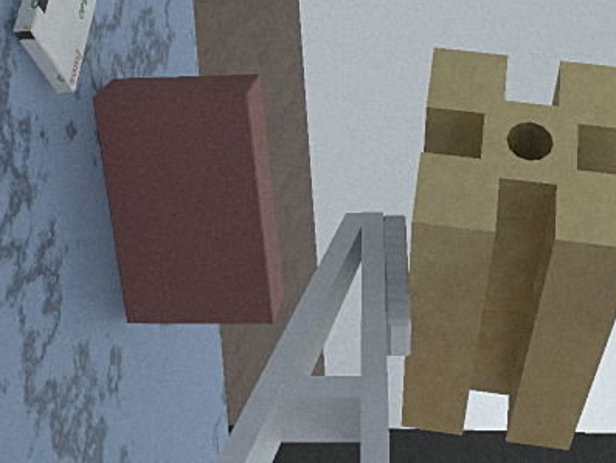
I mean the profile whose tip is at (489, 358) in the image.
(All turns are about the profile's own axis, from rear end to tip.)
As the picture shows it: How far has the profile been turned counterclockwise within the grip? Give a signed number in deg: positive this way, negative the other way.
-8.2

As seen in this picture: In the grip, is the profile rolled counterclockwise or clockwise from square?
clockwise

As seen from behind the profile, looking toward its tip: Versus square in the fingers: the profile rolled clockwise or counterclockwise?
clockwise

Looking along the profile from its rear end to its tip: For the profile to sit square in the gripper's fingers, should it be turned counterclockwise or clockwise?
counterclockwise
